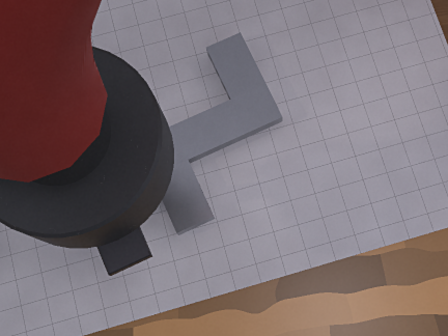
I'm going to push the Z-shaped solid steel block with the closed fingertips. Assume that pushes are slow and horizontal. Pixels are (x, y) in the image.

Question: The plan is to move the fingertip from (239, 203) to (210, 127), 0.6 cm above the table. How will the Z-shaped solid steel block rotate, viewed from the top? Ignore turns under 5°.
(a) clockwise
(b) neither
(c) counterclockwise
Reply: b
